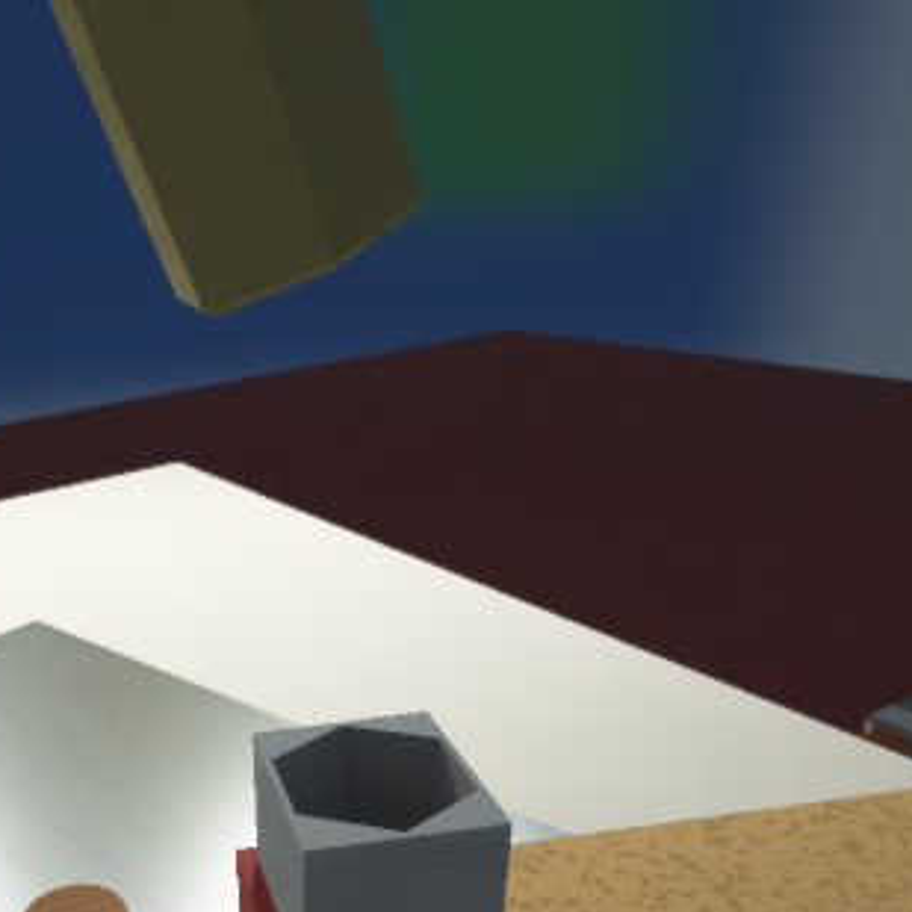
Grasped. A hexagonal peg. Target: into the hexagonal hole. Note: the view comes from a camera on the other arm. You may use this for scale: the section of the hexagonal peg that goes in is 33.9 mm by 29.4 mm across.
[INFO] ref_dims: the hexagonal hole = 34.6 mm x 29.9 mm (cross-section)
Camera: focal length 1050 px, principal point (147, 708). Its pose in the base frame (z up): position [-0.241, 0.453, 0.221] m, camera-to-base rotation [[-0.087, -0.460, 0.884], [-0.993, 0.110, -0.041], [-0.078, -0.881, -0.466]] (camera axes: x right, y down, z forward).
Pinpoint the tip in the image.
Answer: (295, 259)
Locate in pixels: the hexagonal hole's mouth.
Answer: (371, 774)
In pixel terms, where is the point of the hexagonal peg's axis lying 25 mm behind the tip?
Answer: (219, 51)
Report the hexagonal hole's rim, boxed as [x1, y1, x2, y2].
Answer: [274, 726, 473, 830]
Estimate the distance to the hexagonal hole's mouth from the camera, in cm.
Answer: 17.9 cm
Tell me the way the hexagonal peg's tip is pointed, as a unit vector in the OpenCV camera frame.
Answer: [0.43, 0.77, 0.48]
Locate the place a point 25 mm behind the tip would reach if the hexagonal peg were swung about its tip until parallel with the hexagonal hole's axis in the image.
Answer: (292, 29)
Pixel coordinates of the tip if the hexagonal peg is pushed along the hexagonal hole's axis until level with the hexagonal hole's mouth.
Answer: (301, 788)
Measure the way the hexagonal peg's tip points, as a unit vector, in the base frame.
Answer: [0.03, -0.36, -0.93]
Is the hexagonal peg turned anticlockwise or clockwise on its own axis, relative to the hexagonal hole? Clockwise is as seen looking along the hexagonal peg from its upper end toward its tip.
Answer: anticlockwise
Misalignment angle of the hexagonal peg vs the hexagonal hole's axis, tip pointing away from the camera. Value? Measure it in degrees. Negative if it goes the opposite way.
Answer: 7
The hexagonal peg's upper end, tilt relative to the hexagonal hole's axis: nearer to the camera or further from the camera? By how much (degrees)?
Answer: nearer, 7°
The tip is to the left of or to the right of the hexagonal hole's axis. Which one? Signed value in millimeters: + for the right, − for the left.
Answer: -11
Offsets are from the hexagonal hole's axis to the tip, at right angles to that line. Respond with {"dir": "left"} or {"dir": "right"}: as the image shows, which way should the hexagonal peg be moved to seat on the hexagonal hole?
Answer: {"dir": "right"}
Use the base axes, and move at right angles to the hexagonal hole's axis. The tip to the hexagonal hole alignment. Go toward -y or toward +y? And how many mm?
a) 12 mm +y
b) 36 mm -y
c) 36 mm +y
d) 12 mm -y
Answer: d
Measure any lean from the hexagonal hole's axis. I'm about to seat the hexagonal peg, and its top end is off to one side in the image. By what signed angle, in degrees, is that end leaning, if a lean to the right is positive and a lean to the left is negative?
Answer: -20°
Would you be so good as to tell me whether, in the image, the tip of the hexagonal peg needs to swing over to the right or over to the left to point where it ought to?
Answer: It needs to swing 20° over to the left.
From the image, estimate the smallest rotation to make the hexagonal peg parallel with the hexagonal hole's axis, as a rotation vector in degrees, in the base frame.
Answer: [21, 2, 0]
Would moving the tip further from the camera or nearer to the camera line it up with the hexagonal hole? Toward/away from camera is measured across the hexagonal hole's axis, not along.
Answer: further
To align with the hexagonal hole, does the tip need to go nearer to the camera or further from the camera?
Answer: further
